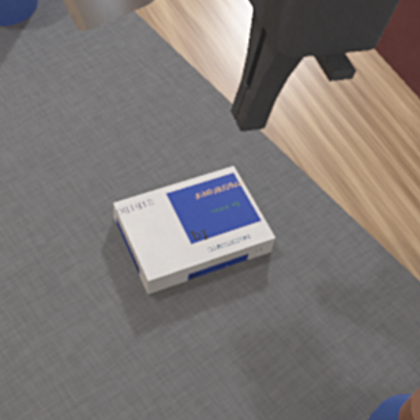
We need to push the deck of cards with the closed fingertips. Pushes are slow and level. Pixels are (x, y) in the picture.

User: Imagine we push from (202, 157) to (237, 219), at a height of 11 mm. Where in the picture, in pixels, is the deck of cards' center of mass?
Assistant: (192, 227)

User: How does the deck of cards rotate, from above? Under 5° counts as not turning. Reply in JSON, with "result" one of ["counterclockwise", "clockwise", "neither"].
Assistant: {"result": "clockwise"}
